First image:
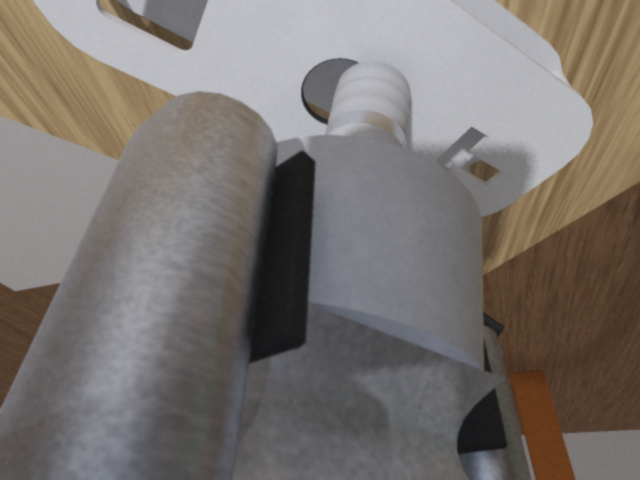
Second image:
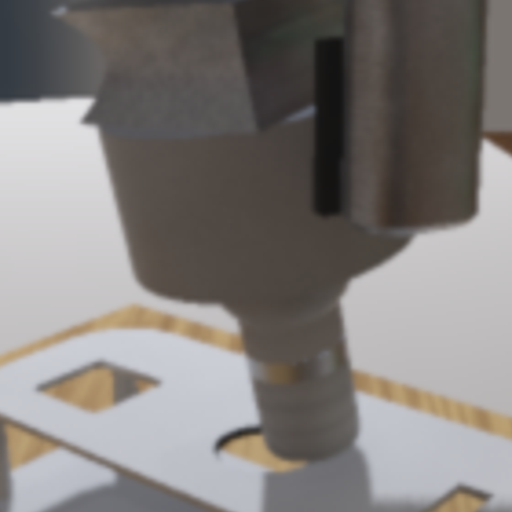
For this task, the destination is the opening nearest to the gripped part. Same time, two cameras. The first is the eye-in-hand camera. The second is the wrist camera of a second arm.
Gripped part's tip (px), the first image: [373, 92]
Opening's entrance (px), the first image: [339, 94]
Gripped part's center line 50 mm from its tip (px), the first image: [333, 318]
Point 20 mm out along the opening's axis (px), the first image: [339, 158]
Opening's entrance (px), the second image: [266, 447]
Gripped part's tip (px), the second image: [313, 436]
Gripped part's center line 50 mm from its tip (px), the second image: [253, 131]
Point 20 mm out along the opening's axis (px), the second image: [265, 327]
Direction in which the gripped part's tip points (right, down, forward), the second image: [0.17, 0.85, 0.50]
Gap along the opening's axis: 2 mm
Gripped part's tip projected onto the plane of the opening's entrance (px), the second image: [313, 445]
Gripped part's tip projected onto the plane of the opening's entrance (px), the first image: [373, 87]
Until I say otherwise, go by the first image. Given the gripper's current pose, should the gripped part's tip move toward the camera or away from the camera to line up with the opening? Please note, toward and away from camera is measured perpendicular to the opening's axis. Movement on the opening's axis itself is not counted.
Away
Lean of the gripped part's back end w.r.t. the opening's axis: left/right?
Left
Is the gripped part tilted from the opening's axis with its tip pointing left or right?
Right
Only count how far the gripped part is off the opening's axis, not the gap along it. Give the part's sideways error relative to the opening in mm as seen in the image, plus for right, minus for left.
+7 mm
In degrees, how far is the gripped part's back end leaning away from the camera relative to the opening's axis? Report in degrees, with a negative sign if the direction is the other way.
6
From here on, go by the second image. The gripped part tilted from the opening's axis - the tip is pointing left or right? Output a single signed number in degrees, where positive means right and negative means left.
10
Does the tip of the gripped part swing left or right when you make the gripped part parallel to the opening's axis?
Left
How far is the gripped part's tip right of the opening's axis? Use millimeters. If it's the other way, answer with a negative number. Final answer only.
7
